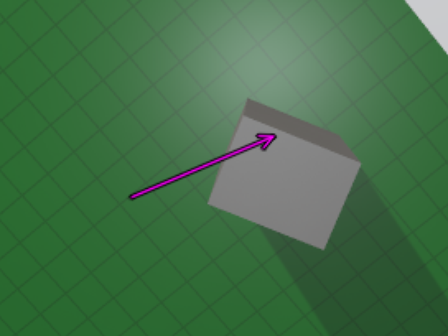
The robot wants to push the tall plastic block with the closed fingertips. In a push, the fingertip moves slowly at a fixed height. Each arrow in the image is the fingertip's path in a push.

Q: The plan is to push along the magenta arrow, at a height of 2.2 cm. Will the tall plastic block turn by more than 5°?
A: Yes

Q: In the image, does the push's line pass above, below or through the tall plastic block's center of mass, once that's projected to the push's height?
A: Above it

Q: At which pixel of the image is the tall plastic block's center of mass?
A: [281, 165]

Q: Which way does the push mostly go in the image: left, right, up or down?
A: right
